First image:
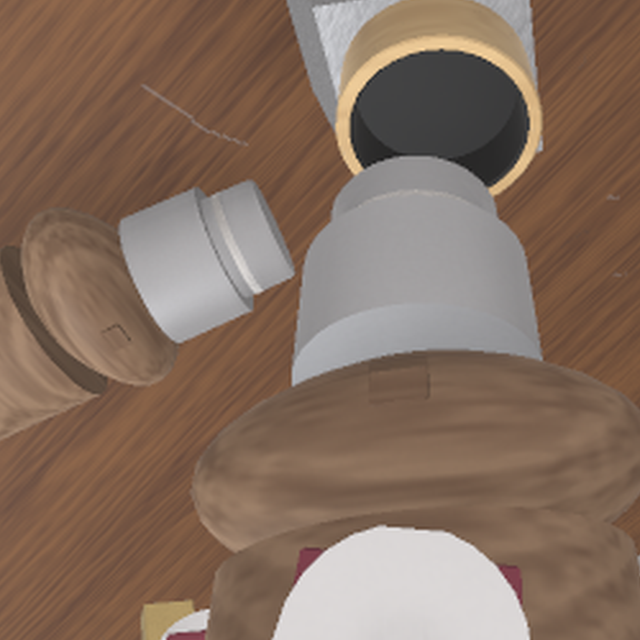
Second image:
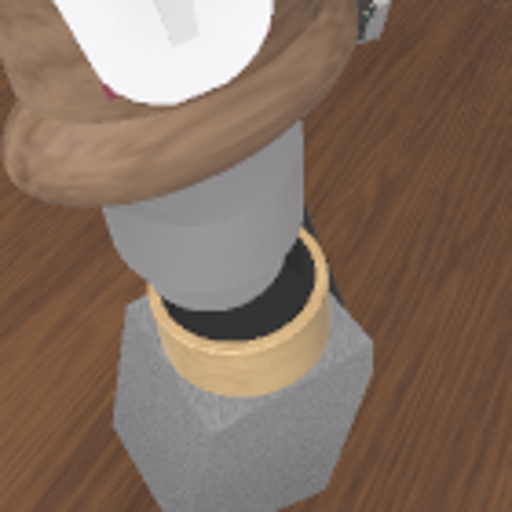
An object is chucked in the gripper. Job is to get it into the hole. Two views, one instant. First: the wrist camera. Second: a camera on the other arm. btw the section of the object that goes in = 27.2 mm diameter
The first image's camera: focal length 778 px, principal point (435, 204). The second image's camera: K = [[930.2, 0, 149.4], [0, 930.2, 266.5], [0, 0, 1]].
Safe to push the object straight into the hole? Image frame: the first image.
No. Tilt the object's back end 6° nearer to the camera, pivoting on its tip. Move the object 5.1 mm to the right and 5.2 mm nearer to the camera. Then guide it straight in.
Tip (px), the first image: (414, 215)
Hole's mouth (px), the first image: (439, 131)
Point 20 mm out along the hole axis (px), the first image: (445, 199)
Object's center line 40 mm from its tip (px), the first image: (419, 433)
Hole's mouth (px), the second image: (236, 276)
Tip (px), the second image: (212, 251)
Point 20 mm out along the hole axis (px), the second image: (224, 212)
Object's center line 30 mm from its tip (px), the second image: (194, 147)
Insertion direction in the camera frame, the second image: [0.18, 0.61, 0.77]
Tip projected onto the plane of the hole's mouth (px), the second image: (223, 304)
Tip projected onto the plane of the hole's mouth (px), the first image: (412, 156)
